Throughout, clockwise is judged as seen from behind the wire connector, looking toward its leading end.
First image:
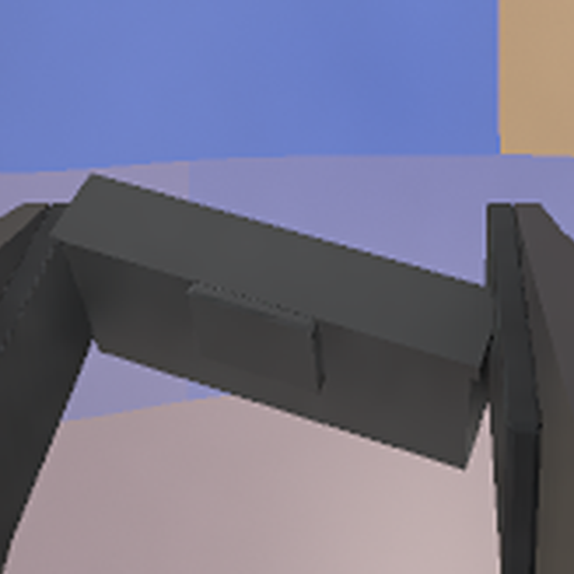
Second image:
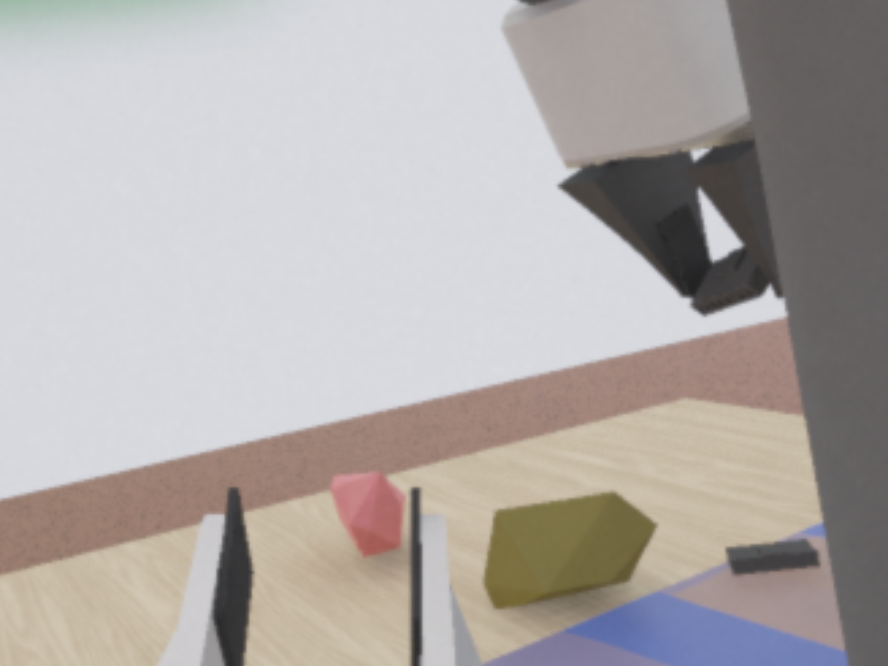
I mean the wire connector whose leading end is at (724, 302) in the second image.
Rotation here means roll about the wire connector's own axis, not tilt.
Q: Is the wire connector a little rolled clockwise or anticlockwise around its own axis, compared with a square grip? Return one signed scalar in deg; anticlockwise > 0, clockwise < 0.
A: -19
